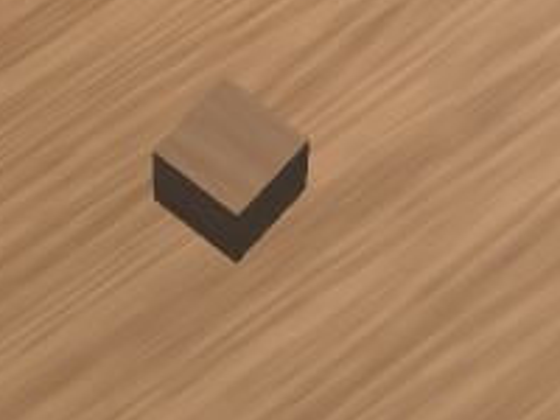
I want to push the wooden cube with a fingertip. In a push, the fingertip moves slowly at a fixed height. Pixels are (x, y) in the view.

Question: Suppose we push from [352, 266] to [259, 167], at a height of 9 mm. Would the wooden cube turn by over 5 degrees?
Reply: Yes
